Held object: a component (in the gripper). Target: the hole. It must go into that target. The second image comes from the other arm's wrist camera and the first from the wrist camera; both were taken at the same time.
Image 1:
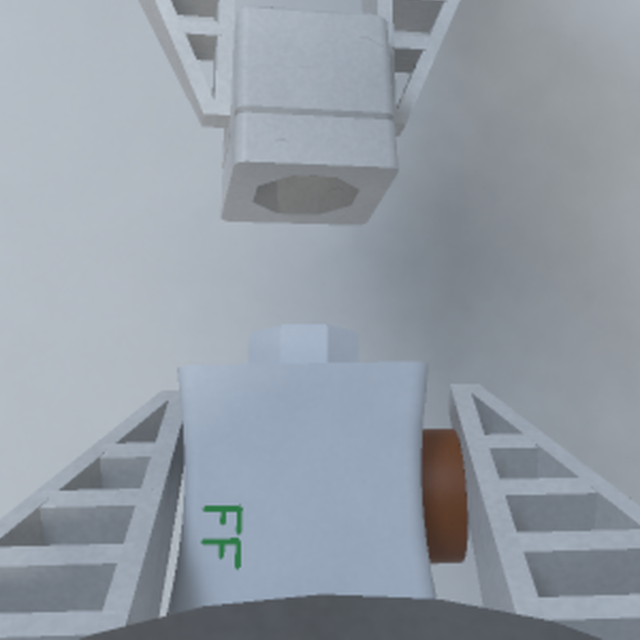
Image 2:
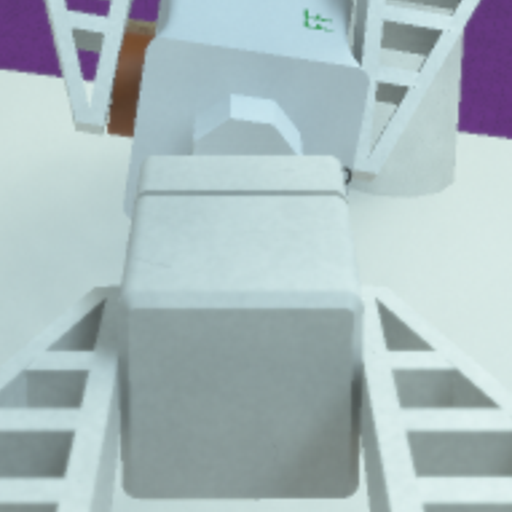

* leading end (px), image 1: (303, 336)
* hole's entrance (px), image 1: (305, 196)
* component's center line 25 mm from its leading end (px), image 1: (303, 564)
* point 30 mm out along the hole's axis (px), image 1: (310, 433)
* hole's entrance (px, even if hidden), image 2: (240, 245)
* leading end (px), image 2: (243, 168)
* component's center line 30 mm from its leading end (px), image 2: (247, 65)
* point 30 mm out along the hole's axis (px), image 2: (241, 113)
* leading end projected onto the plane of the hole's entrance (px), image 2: (244, 257)
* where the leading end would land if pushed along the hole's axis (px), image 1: (301, 200)
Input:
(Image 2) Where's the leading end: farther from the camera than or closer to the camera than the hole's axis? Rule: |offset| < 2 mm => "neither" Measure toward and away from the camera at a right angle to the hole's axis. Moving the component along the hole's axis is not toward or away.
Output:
neither
